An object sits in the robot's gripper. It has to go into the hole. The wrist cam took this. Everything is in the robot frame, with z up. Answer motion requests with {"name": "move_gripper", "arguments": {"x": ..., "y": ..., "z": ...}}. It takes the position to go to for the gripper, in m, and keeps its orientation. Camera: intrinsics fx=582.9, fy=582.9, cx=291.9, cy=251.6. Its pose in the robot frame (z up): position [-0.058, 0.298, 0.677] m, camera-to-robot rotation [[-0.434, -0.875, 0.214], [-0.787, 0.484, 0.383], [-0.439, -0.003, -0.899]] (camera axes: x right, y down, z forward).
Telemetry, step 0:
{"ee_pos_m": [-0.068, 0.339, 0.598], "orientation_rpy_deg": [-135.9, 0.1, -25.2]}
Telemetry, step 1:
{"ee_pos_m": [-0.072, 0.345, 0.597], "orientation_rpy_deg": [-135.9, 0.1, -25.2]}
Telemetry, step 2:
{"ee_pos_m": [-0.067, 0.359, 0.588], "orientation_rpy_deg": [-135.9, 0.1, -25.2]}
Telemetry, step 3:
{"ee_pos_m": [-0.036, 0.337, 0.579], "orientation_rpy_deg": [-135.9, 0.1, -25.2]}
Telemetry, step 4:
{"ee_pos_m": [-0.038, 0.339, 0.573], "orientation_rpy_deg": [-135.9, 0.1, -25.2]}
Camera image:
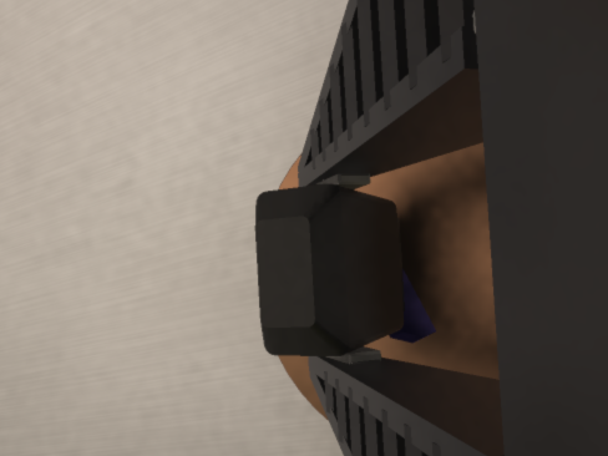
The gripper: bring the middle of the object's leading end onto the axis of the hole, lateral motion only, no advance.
{"name": "move_gripper", "arguments": {"x": -0.046, "y": 0.340, "z": 0.573}}
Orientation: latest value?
[-135.9, 0.1, -25.2]
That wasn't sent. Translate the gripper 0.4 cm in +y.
{"name": "move_gripper", "arguments": {"x": -0.038, "y": 0.343, "z": 0.573}}
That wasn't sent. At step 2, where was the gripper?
[-0.067, 0.359, 0.588]
